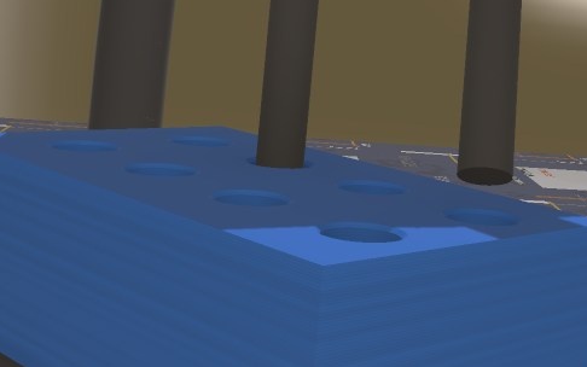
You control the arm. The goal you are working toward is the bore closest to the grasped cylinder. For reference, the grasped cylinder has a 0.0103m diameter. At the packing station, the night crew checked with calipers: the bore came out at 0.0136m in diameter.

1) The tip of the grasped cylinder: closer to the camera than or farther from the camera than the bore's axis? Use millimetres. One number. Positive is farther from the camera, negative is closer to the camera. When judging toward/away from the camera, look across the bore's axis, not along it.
1.4
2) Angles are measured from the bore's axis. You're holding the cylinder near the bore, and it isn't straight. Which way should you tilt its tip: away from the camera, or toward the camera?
away
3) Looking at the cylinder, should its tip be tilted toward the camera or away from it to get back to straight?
away
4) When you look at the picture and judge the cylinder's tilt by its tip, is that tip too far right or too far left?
The tip is too far right.
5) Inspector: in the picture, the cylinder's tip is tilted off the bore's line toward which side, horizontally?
Right
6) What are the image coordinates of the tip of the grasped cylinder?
x=484, y=176
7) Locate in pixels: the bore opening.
x=481, y=216
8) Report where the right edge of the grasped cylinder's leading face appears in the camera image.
x=512, y=178
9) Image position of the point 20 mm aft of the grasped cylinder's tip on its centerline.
x=491, y=76
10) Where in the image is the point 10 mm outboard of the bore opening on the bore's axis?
x=486, y=162
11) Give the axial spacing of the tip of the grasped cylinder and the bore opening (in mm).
7.1
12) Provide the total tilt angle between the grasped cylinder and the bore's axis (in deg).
28
